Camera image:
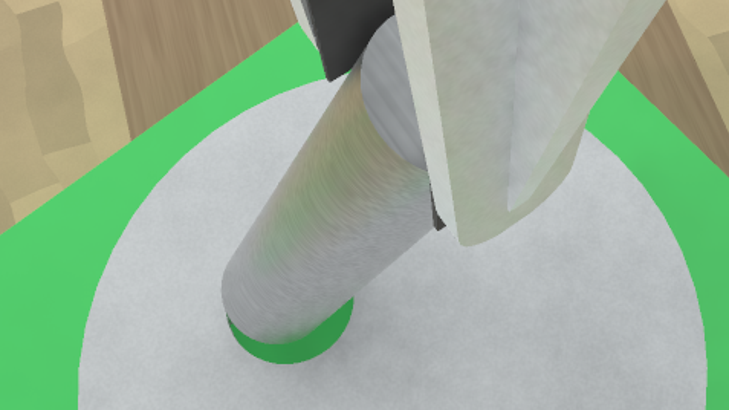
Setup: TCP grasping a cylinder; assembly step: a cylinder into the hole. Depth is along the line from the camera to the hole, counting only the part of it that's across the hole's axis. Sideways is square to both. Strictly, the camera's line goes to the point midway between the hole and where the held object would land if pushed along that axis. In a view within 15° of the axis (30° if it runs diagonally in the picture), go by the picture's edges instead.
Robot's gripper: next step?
Swing the cylinder's upper end 15° left and 13° to the far side, pivoting on its tip. Shift the cylinder 0.0019 m to the near side. Then push it straight in.
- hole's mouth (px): (289, 299)
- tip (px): (277, 288)
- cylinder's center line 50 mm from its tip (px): (328, 229)
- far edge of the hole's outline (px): (261, 247)
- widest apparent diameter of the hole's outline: 132 px
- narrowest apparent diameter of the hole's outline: 121 px
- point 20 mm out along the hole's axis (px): (276, 274)
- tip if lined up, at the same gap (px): (286, 292)
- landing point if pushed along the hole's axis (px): (281, 295)
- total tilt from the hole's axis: 20°
